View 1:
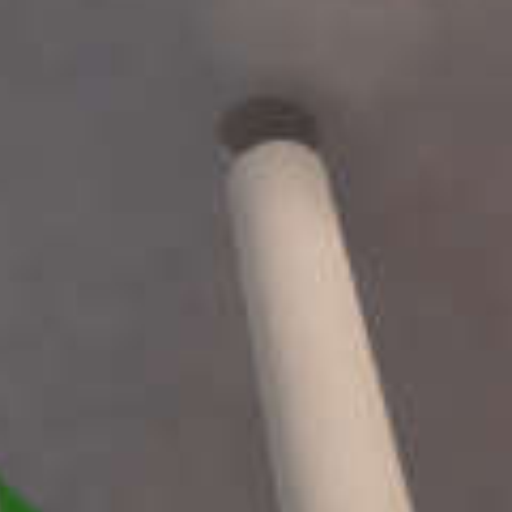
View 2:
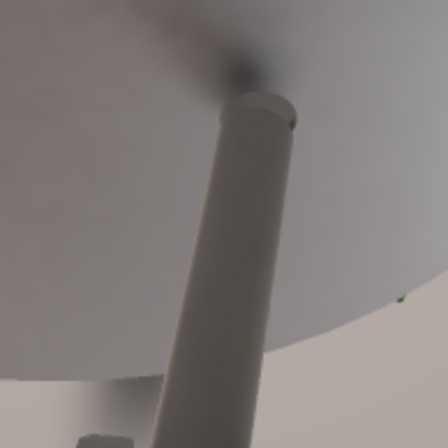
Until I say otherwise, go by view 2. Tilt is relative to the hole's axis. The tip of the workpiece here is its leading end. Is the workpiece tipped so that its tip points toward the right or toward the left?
Its tip points toward the right.
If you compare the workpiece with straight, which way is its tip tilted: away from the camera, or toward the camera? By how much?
Away from the camera, 3 degrees
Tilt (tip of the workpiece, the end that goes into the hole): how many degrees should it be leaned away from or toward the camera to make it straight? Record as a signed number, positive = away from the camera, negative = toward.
-3°
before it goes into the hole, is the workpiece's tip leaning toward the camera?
no
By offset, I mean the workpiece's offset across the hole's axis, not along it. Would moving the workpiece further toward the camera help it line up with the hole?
No
